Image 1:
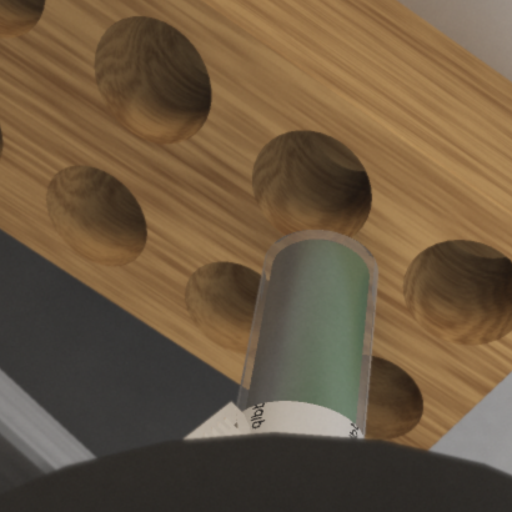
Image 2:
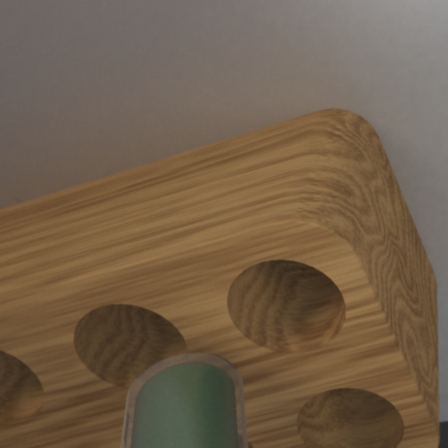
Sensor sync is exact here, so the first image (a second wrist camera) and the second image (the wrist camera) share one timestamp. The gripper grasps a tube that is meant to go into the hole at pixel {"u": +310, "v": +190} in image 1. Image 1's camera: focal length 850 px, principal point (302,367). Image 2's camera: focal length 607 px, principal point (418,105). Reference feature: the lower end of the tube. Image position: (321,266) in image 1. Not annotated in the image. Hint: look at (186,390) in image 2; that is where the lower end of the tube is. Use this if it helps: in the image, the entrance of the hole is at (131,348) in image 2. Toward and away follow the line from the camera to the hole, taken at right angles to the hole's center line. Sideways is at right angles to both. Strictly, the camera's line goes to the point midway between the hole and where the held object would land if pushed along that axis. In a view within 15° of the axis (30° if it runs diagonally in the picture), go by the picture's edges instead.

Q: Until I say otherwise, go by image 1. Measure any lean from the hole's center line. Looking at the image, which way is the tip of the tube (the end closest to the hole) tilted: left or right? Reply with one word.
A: left

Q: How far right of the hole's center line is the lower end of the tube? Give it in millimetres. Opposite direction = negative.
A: 8.5

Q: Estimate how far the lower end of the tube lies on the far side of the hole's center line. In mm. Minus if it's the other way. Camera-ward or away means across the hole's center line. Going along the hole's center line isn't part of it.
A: 9.0

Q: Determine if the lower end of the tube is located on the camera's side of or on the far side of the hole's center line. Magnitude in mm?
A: 9.0 mm to the far side

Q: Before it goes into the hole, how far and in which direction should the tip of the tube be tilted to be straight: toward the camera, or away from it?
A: 9° away from the camera
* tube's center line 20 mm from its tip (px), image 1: (308,359)
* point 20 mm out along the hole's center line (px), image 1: (270,248)
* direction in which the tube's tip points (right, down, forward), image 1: [0.12, -0.81, 0.58]
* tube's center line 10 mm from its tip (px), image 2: (185,437)
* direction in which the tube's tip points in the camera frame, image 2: [-0.31, -0.41, 0.86]
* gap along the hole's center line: 4.2 mm
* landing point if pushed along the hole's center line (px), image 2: (194,371)
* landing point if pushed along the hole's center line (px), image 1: (328,254)
